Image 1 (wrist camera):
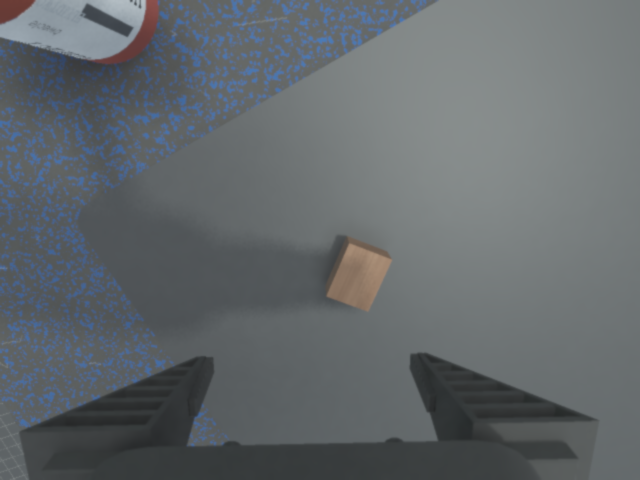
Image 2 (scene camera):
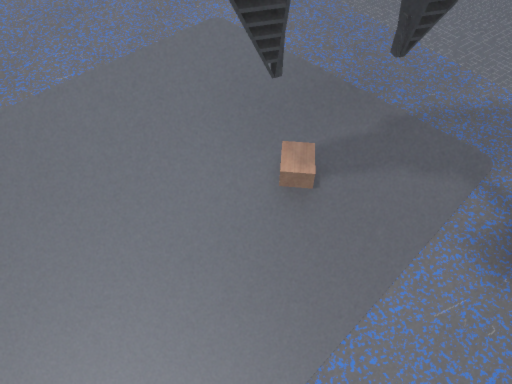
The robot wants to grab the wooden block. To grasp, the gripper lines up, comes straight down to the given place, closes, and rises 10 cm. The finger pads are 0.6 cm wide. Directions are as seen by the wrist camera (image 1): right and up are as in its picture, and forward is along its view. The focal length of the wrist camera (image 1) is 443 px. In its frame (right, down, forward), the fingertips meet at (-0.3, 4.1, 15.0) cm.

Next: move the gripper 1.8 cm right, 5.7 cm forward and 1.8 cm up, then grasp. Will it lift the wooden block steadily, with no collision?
Yes.

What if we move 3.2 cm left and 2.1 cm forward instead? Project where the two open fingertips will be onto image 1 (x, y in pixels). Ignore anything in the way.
(143, 348) and (315, 346)

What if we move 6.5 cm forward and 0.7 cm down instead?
(246, 341) and (382, 339)

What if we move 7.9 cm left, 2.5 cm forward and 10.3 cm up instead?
(27, 84) and (196, 83)

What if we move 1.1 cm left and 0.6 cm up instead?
(181, 345) and (377, 342)
